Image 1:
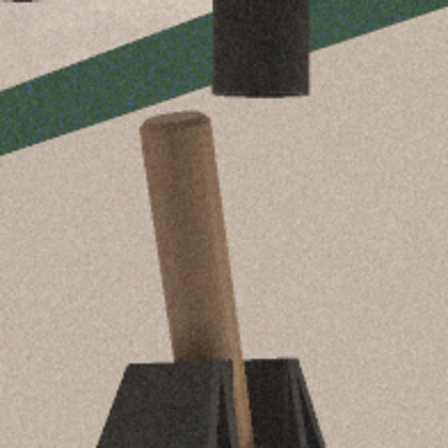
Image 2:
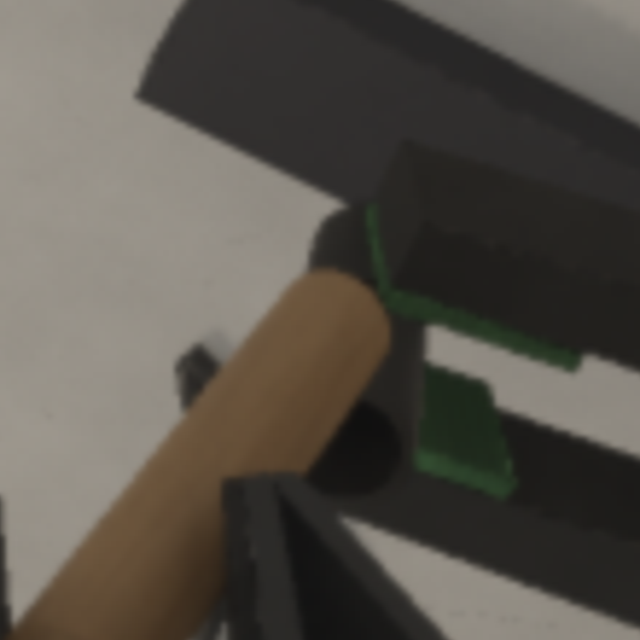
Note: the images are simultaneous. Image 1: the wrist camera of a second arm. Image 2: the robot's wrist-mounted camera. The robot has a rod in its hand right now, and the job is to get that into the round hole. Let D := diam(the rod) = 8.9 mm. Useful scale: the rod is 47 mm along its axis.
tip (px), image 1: (174, 117)
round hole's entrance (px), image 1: (261, 94)
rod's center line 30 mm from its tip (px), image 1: (205, 339)
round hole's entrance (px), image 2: (343, 447)
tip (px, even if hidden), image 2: (337, 319)
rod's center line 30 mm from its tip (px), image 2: (177, 535)
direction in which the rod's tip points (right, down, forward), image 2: [0.38, -0.28, 0.88]
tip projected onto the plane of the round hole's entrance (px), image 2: (340, 303)
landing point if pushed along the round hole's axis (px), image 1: (174, 97)
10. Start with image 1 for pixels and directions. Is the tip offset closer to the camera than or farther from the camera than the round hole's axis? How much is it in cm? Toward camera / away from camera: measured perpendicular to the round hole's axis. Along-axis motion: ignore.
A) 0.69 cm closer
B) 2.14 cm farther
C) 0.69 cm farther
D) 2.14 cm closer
C
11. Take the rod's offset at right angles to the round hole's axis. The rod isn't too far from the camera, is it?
Yes, it is.
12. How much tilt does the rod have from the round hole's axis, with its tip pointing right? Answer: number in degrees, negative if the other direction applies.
-8
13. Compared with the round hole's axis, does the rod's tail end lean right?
yes
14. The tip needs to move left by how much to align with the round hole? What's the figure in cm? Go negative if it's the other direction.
-1.05
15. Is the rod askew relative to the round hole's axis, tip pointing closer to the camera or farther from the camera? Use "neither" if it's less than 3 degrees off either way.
closer
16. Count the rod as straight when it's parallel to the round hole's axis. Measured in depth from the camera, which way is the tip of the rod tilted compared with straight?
Toward the camera
